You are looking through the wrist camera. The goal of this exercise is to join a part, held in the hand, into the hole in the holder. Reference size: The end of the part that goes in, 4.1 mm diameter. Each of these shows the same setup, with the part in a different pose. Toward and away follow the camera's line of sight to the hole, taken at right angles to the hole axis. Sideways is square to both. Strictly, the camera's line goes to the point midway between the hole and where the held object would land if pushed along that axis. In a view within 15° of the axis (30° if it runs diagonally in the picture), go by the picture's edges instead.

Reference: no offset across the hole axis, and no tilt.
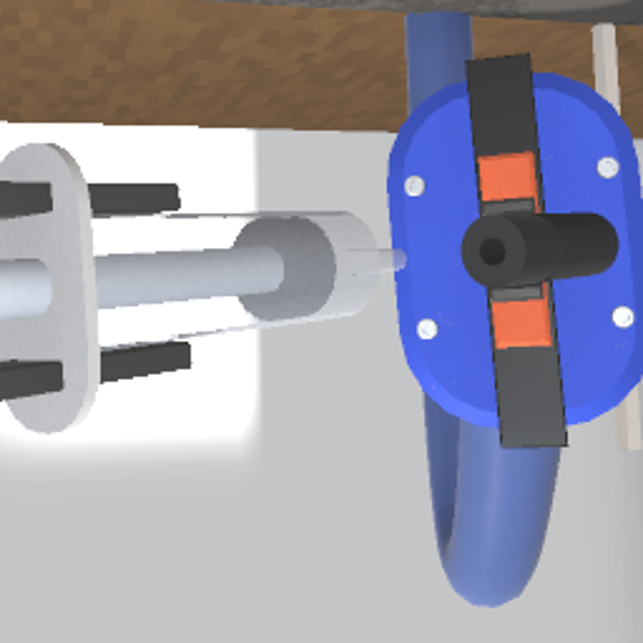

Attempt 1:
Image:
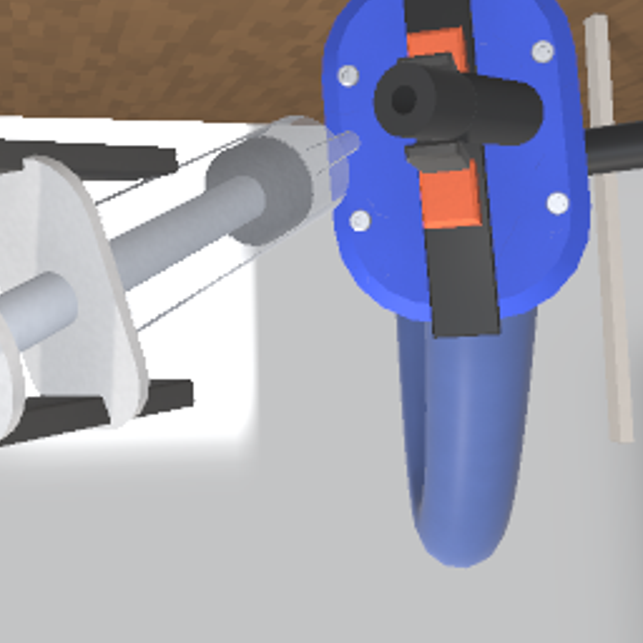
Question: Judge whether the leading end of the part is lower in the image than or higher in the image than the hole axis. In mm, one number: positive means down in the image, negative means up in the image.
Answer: 7.4
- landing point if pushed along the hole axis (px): (409, 145)

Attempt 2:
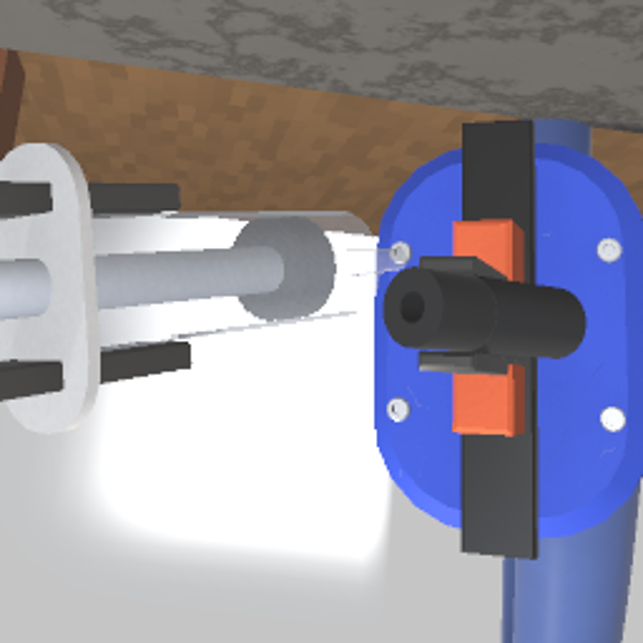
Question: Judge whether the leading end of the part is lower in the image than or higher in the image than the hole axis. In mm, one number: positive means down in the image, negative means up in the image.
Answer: -7.1
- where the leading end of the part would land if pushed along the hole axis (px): (421, 262)

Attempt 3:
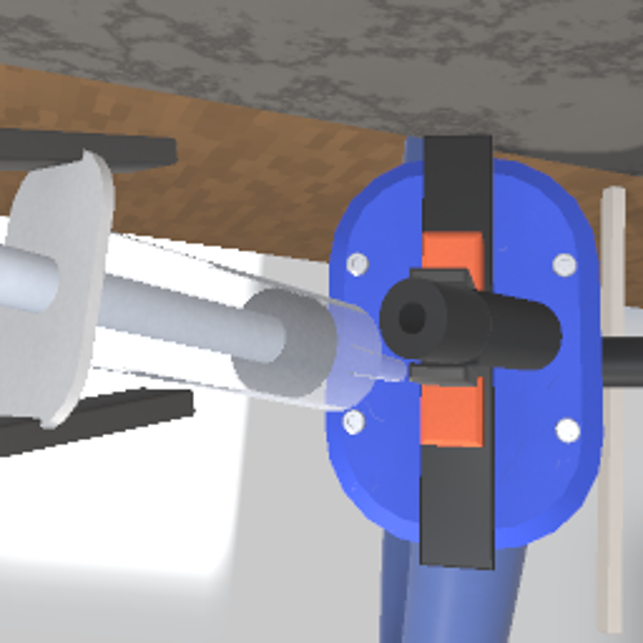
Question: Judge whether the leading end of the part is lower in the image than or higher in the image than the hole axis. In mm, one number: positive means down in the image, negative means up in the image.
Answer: 8.2
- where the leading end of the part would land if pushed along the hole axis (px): (411, 372)

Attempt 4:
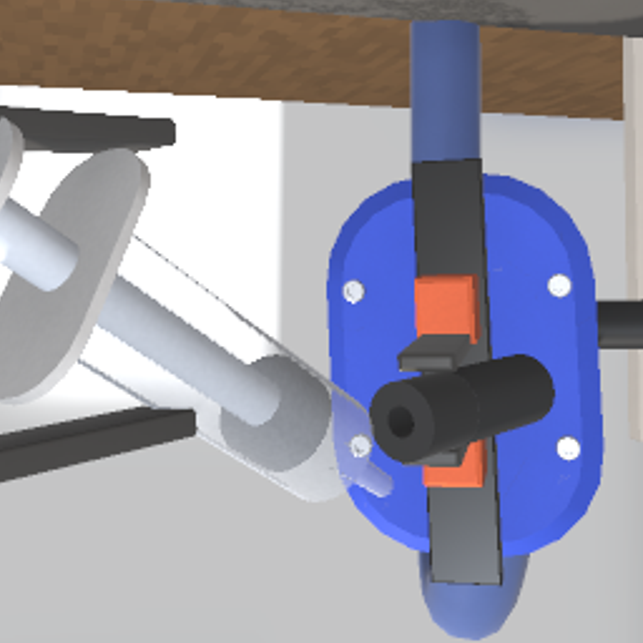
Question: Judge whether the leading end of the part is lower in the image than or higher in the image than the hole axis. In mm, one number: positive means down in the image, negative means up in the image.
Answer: 8.2
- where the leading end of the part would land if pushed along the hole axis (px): (428, 470)

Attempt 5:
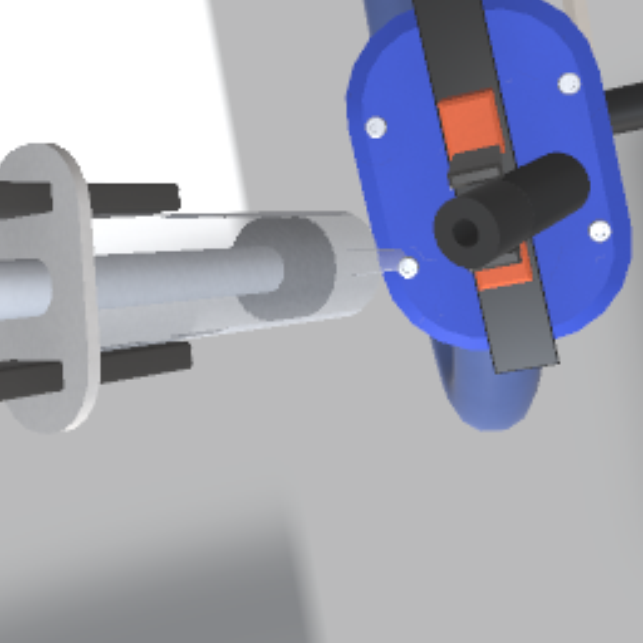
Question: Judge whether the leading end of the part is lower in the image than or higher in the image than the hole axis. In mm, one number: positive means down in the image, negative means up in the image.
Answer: -1.4
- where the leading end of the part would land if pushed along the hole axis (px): (470, 221)

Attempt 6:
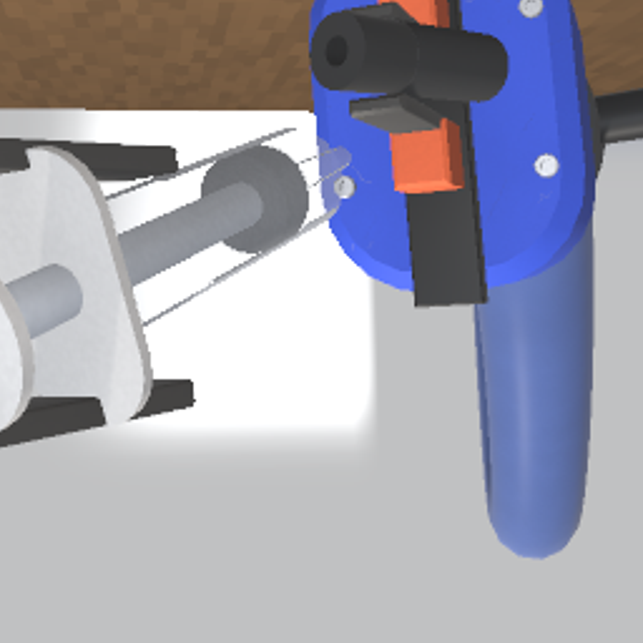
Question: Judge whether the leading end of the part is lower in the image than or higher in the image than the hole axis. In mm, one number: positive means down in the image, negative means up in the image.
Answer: 16.6
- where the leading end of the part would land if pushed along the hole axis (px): (352, 157)

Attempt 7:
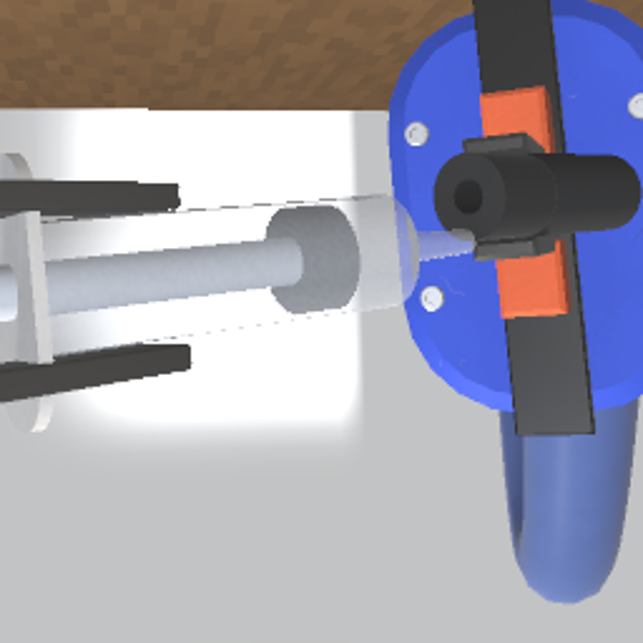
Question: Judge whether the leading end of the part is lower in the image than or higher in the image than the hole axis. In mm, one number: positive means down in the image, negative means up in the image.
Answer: 6.2
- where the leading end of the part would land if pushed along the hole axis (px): (470, 240)
